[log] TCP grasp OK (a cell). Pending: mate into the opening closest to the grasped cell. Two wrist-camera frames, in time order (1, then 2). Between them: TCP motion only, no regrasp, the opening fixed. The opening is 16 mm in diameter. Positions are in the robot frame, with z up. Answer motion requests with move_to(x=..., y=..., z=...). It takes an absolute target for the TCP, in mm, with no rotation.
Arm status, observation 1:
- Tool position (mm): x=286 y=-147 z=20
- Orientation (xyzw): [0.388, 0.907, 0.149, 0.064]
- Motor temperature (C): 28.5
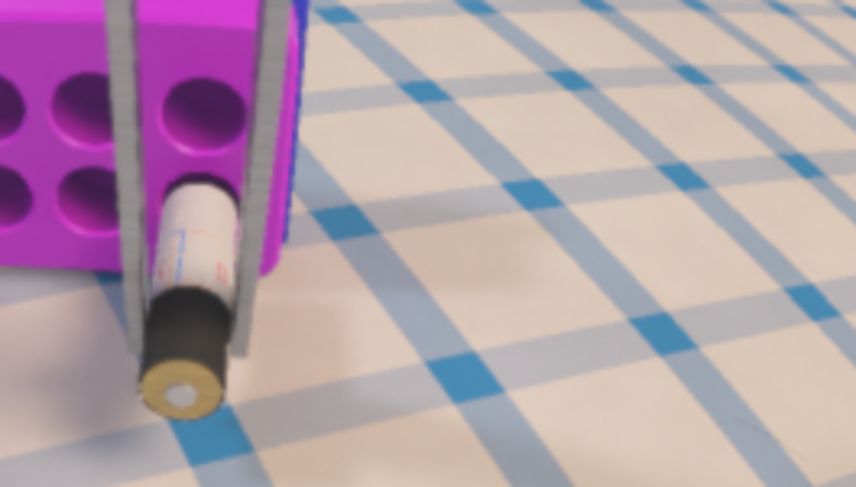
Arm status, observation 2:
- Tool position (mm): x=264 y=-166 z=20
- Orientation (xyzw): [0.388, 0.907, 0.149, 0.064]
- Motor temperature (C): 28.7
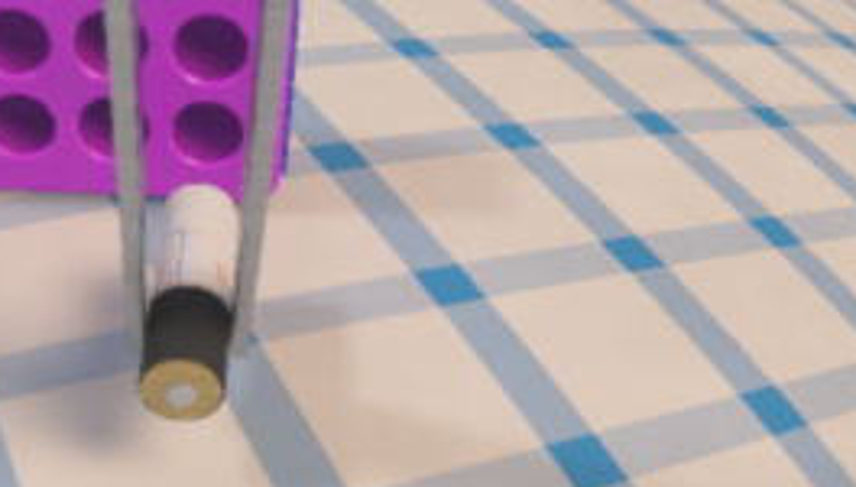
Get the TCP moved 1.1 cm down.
move_to(x=264, y=-166, z=9)
